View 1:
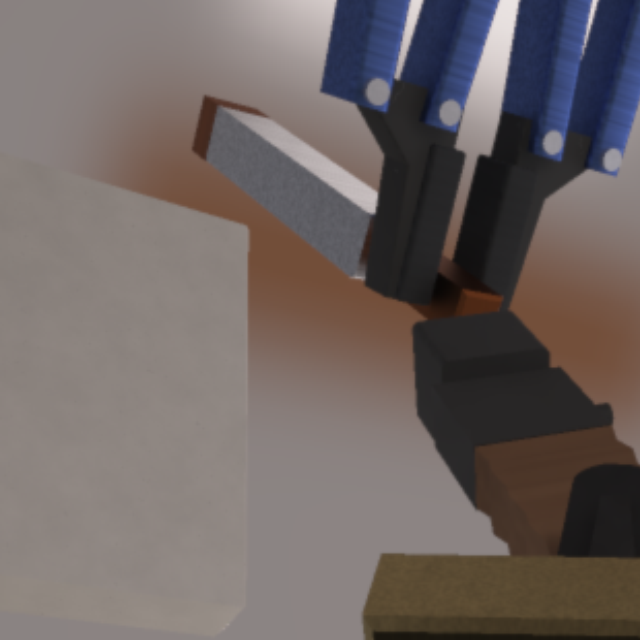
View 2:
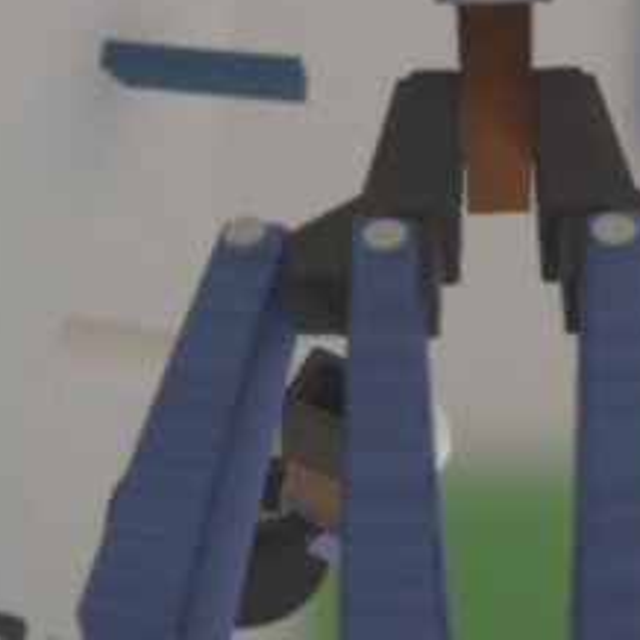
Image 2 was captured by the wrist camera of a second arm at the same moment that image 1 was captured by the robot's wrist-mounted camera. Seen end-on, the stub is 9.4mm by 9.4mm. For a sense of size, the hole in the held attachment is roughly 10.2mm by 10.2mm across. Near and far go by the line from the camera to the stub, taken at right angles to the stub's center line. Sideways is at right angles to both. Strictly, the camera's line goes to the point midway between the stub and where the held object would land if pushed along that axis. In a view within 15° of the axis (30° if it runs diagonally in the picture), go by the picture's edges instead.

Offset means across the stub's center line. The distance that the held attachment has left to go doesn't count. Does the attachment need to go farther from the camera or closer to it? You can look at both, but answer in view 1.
Farther from the camera, by 32 mm.

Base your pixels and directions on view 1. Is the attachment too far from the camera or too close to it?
Too close to the camera, by 32 mm.

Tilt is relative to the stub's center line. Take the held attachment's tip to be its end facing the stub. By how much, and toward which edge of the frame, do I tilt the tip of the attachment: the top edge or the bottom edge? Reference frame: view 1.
6° toward the bottom edge

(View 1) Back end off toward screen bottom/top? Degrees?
Toward screen bottom, 6°

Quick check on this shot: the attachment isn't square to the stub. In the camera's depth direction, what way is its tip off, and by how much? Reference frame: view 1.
Away from the camera, 9°

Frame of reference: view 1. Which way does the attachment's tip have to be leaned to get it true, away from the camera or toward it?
Toward

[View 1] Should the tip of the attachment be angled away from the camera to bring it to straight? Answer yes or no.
no

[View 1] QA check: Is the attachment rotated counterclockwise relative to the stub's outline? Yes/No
Yes
